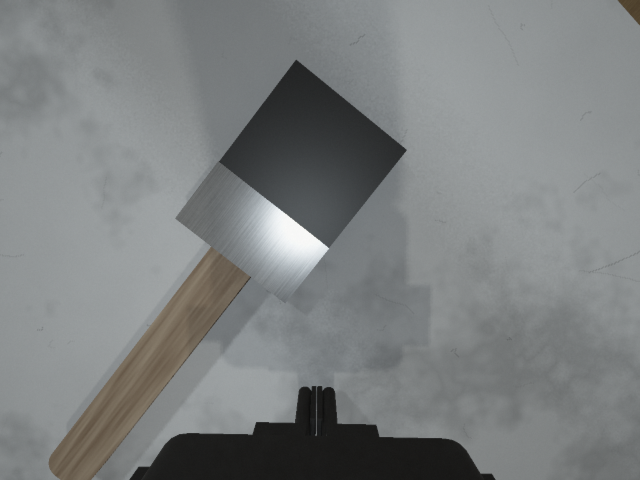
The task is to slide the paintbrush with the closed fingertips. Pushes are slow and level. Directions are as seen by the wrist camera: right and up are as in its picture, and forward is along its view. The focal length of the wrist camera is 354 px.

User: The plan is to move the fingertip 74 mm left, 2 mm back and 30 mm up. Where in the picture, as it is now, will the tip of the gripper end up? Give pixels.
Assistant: (124, 331)

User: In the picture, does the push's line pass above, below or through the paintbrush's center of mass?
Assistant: Below it

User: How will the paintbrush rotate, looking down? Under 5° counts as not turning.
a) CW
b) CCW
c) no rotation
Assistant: a

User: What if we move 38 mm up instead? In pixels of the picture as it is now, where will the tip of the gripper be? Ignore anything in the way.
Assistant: (316, 308)

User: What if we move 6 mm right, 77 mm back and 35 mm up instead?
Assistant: (344, 414)

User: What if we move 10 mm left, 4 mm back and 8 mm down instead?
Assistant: (291, 429)

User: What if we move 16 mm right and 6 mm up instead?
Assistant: (356, 390)

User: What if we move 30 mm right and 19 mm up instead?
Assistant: (391, 356)
